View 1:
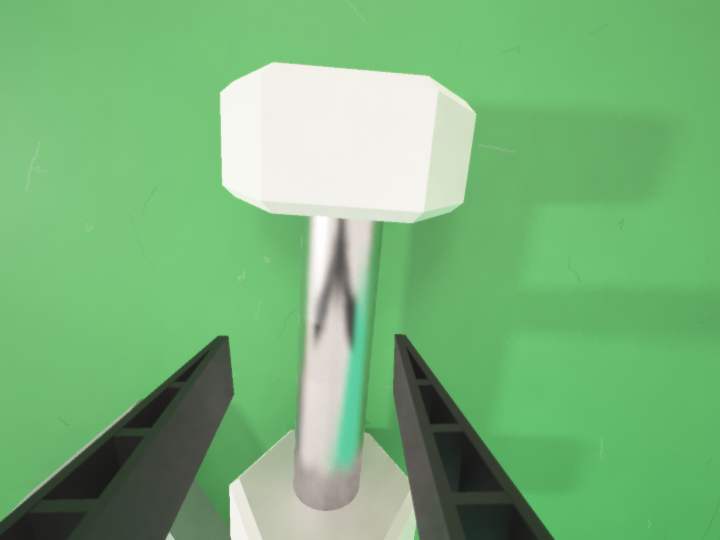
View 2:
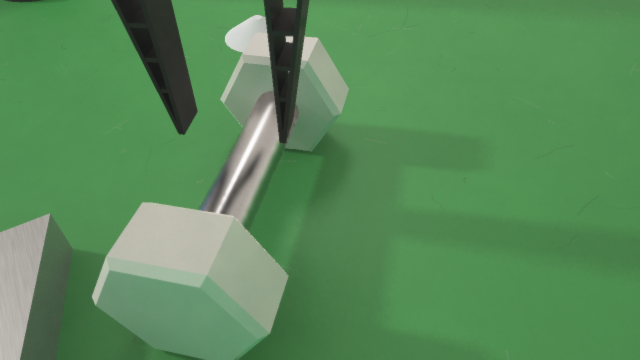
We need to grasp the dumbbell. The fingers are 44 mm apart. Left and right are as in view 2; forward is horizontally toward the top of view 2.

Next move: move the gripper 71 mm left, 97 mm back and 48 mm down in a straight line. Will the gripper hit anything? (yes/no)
yes
